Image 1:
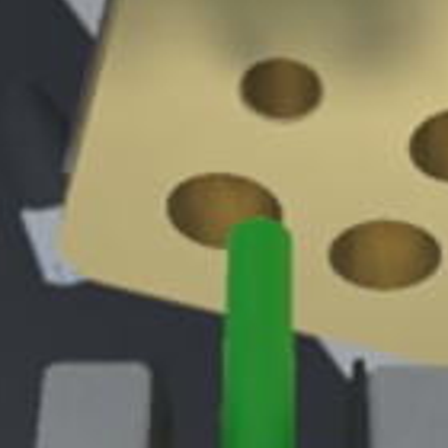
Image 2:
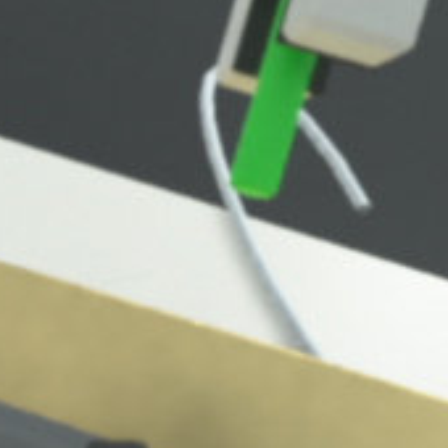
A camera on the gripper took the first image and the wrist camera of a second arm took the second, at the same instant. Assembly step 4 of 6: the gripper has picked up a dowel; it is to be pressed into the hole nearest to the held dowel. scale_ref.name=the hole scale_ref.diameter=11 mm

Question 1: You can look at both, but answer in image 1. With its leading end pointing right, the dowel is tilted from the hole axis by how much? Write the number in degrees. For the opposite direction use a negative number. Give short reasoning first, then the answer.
Leading end at (259, 235)
20 mm back along its center line: (258, 367)
If it were straight, that would be at (247, 368)
The difference has a component of 11.3 px right
At about 8.36 px/mm, that's 11.3 / 8.36 = 1.4 mm
Its tail end leans asin(1.4 / 20) = 4° that way, so its leading end points left
Answer: -4
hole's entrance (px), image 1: (281, 92)
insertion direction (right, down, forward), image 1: [0.08, -0.89, 0.44]
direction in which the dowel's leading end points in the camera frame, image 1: [0.01, -0.89, 0.46]
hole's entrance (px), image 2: (203, 324)
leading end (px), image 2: (250, 192)
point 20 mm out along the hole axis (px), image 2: (239, 217)
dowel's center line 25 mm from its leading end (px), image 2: (290, 55)
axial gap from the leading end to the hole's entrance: 24.5 mm
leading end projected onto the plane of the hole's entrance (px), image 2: (205, 325)
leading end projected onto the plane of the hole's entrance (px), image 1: (273, 92)
